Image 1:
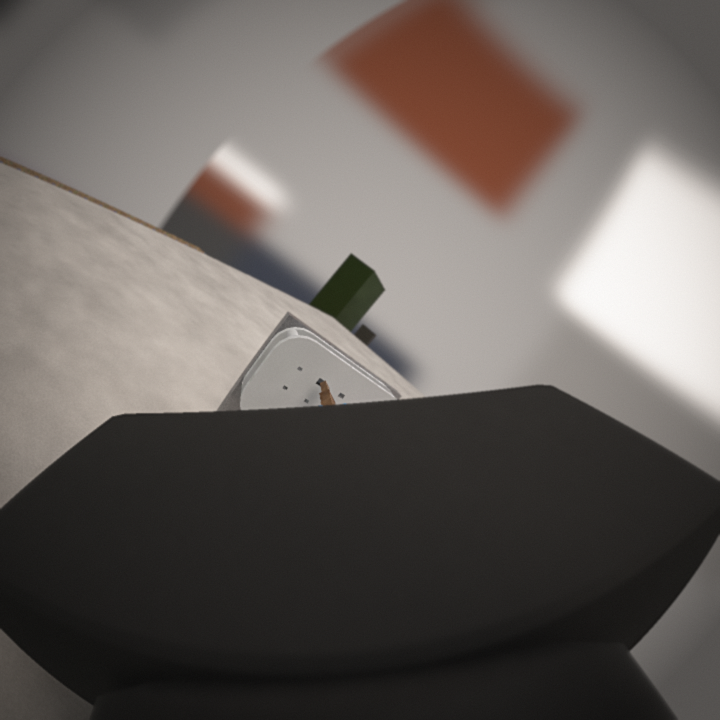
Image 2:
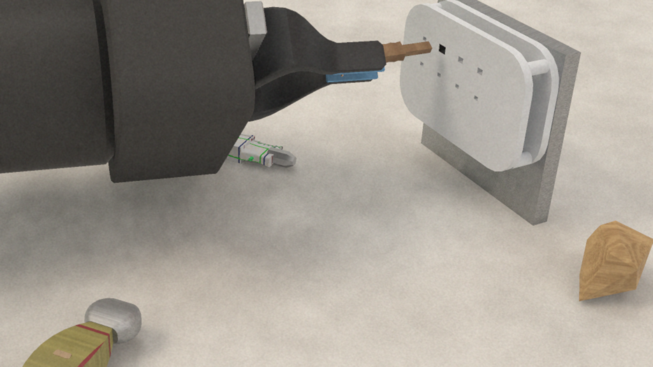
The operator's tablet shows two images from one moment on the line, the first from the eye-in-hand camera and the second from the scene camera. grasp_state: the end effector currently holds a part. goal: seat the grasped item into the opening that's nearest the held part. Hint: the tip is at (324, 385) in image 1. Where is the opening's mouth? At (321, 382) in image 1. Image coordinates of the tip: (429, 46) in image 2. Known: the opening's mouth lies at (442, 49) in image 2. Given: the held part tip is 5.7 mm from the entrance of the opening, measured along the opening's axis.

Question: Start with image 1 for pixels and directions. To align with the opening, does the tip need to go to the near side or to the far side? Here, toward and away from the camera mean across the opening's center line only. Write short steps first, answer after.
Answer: Image 1: tip at (324, 385), opening at (321, 382)
Image 2: tip at (429, 46), opening at (442, 49)
Let g be the gap along the axis, d the offset away from image 1's camera, and s the offset to the right in image 1
s ≈ 0.9 mm
In image 1 it looks 1.4 mm out along the axis: 0.47 g + 0.88 d - 0.01 s = 1.4
In image 2 it looks 4.7 mm out along the axis: 0.81 g - 0.31 d - 0.49 s = 4.7
Solving: g = 5.8 mm, d = -1.5 mm
=> far side
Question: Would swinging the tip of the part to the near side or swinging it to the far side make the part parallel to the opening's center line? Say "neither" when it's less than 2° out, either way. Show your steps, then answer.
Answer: If it were straight, the part would be seen about 29° from end-on
It's seen about 24° from end-on
Its tail end leans 29 - 24 = 5° to the near side, so its tip points to the far side
=> near side
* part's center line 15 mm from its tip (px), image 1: (327, 400)
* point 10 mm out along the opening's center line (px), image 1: (325, 393)
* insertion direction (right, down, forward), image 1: [-0.28, -0.37, 0.88]
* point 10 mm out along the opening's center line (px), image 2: (421, 52)
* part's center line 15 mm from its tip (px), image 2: (395, 51)
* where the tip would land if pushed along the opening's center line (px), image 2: (441, 44)
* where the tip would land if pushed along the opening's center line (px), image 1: (322, 379)
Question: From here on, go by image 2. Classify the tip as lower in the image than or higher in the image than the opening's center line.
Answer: higher
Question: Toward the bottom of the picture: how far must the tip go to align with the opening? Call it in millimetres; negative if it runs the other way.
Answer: 1.7
